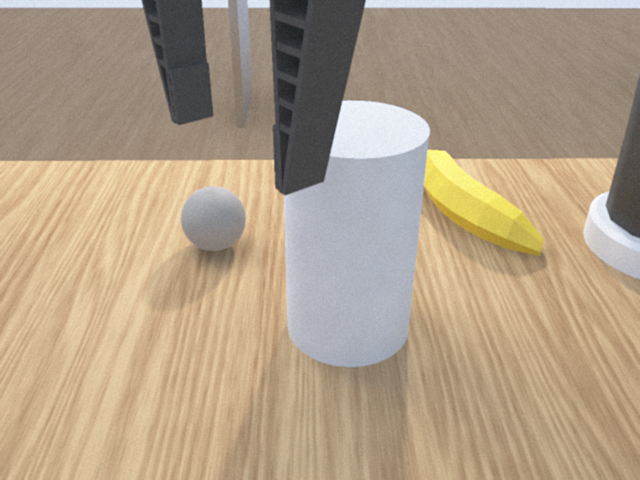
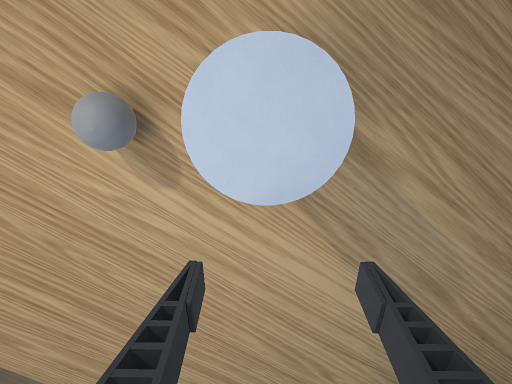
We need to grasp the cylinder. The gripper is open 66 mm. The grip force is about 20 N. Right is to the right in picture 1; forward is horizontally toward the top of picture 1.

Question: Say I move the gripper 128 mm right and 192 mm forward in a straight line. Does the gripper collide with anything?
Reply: No.
